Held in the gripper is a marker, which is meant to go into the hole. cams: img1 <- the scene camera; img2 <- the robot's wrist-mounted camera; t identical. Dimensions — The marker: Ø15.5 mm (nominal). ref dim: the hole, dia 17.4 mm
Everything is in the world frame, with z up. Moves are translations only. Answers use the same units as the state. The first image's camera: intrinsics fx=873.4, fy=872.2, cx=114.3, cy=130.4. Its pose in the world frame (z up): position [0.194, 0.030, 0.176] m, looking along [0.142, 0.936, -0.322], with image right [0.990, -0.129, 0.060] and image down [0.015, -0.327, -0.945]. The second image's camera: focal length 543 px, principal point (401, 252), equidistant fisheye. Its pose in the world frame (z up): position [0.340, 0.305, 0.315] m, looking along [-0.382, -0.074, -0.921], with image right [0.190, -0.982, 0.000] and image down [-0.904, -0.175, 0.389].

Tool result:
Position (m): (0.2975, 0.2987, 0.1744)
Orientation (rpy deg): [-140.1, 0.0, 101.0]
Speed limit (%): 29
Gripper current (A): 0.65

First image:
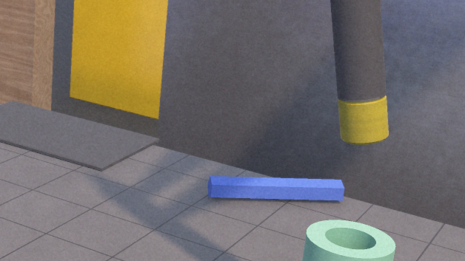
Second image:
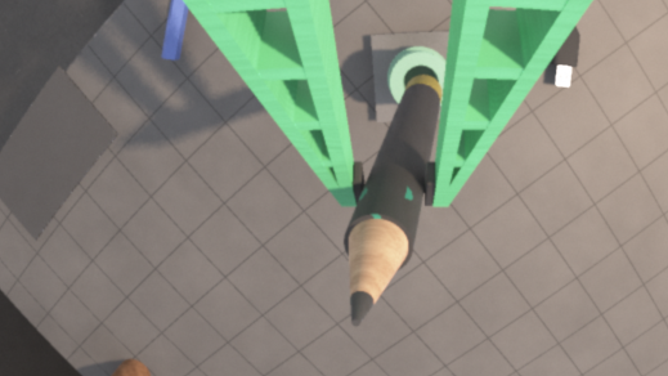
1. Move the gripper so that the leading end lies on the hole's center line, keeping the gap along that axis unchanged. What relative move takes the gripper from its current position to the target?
(0.0008, 0.0001, 0.0000)
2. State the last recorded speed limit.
29%
